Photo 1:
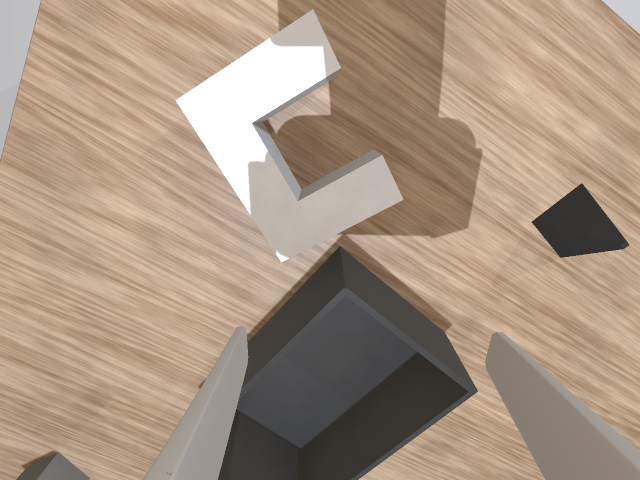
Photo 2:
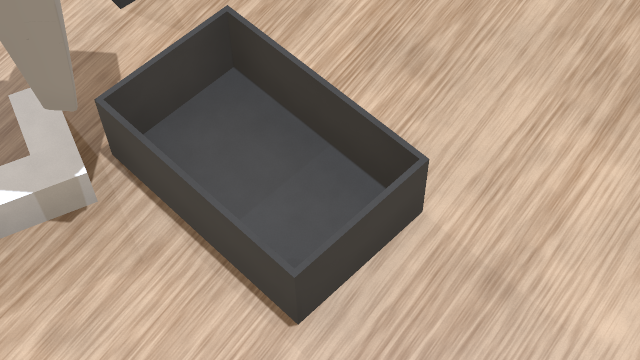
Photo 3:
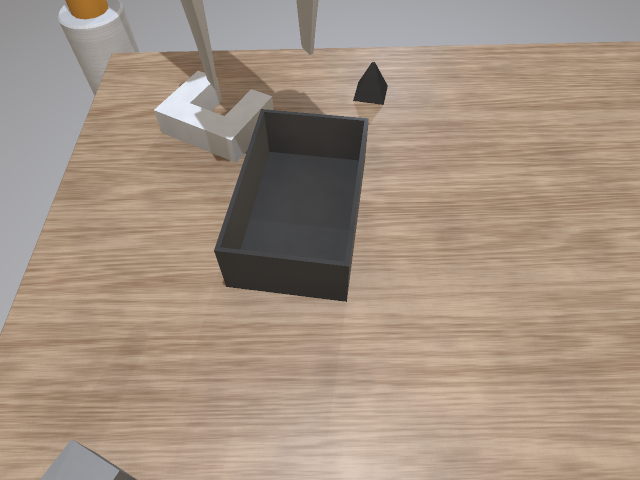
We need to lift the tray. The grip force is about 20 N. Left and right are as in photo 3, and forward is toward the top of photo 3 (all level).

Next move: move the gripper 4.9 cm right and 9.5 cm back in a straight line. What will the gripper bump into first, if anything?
Nothing
